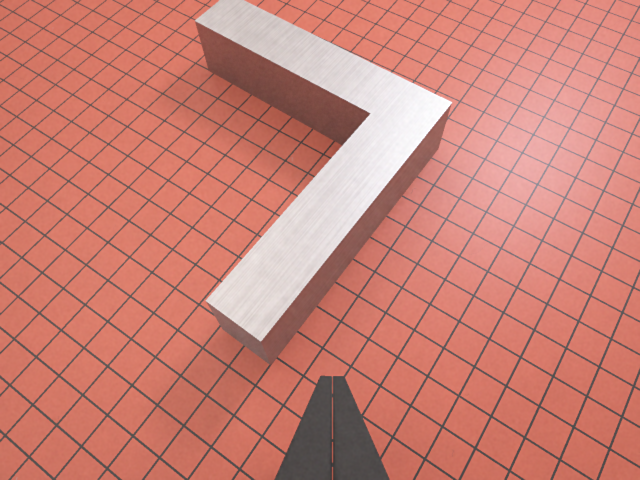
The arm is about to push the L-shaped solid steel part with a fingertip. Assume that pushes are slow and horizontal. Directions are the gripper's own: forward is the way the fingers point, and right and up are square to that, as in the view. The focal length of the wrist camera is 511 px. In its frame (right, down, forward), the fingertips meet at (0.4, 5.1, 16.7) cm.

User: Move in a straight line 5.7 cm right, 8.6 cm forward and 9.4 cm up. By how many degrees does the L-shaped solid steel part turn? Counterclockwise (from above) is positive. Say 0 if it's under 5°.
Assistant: 0

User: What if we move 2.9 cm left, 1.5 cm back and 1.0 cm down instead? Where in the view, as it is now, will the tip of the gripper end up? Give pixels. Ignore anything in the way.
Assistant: (237, 448)

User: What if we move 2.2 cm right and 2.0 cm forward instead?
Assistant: (393, 365)

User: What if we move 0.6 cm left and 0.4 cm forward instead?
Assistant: (313, 388)

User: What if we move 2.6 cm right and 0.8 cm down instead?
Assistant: (410, 416)
